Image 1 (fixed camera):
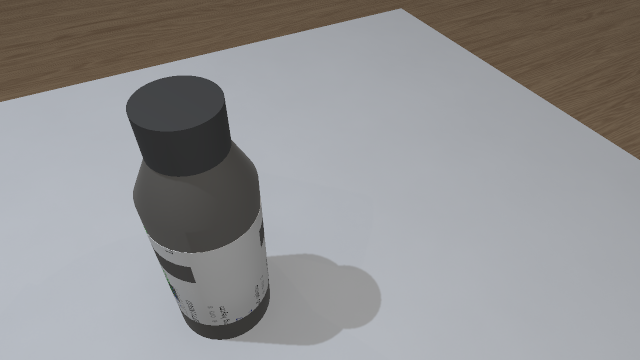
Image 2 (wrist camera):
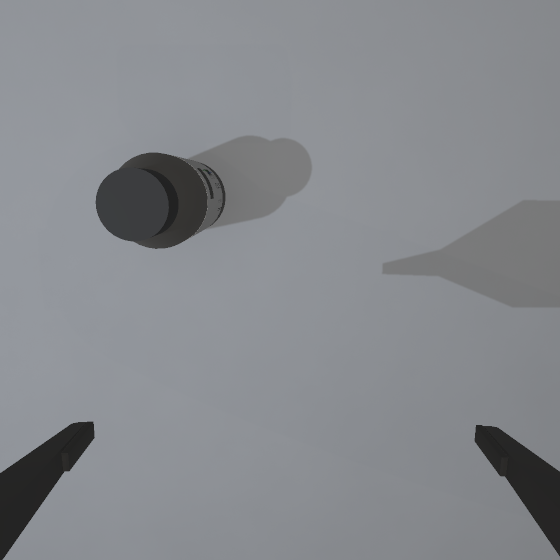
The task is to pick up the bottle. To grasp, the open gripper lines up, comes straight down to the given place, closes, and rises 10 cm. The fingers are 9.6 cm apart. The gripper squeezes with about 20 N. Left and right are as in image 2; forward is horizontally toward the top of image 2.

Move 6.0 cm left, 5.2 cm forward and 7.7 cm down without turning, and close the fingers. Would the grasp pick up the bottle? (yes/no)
yes
